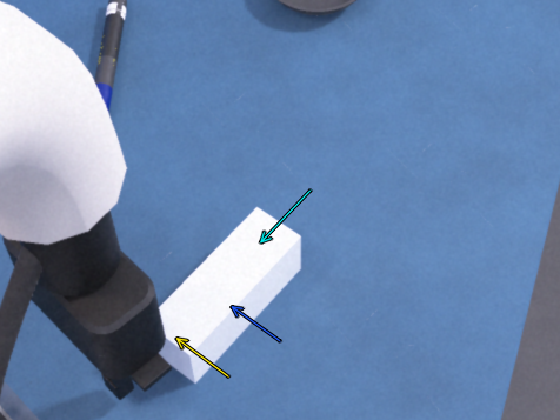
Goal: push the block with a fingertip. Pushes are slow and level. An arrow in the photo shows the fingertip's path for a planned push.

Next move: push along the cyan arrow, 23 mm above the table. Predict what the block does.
It slides along with almost no turn.
